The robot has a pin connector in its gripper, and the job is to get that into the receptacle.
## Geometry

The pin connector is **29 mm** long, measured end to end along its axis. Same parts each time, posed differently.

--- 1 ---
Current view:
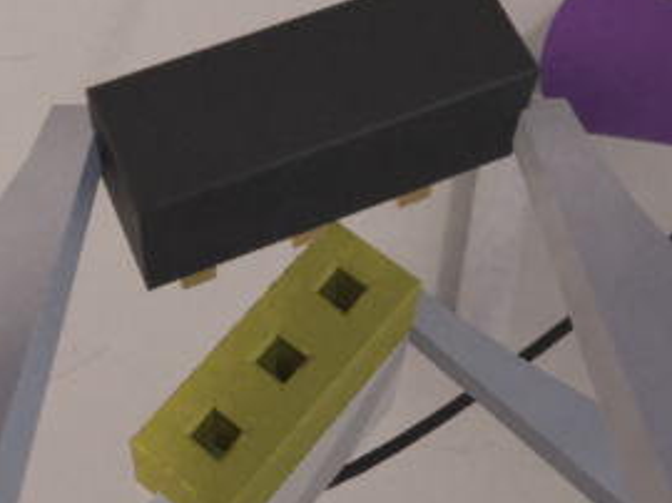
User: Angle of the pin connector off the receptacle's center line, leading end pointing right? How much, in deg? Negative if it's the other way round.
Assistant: 0
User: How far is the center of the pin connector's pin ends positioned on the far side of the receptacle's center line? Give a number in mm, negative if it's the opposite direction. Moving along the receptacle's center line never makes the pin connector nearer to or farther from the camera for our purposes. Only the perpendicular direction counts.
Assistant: 1.5
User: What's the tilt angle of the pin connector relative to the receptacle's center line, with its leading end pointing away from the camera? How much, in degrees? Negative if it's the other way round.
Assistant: 2
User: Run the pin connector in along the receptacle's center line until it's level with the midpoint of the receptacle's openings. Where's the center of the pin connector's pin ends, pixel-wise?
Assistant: (292, 346)
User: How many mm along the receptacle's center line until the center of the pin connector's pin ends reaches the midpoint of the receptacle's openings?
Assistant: 30.0 mm

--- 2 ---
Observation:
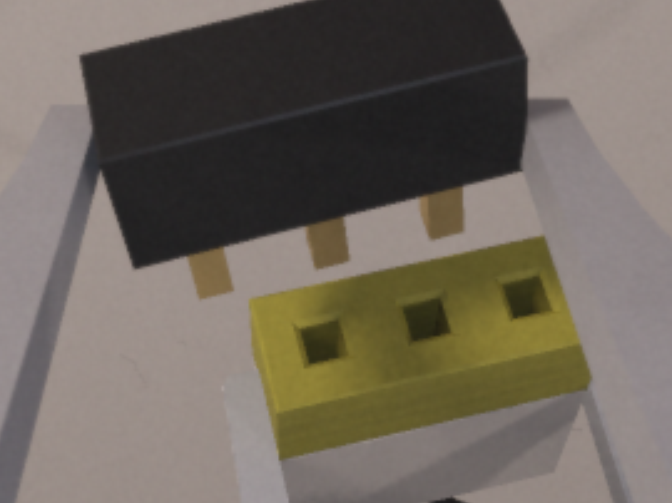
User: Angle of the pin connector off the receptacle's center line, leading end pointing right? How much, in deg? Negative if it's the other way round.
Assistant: 7
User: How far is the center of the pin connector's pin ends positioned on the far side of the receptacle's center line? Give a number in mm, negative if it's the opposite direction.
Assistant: -3.6
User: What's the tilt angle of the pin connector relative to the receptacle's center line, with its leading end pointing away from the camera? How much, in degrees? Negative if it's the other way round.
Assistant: -6
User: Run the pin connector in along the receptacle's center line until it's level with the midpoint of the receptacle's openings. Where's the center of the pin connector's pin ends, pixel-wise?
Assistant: (325, 335)
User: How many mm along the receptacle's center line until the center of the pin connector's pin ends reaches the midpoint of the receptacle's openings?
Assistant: 19.2 mm

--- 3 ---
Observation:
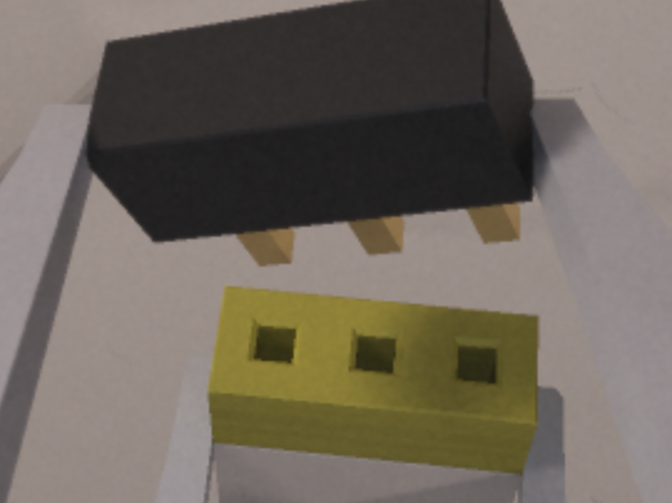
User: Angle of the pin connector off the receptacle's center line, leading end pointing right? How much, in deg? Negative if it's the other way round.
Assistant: 21
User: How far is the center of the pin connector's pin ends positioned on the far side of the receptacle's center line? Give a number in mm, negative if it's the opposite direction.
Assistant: -2.4
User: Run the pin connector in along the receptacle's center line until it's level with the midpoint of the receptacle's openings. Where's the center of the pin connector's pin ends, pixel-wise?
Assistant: (374, 369)
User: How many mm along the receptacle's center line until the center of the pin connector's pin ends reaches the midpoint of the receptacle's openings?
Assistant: 28.7 mm
